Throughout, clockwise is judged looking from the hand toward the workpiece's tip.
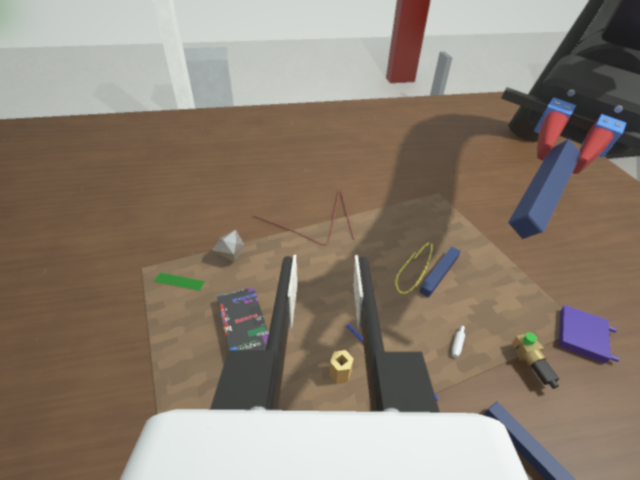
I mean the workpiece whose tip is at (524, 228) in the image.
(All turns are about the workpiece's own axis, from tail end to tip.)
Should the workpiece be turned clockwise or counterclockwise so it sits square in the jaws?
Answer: Clockwise
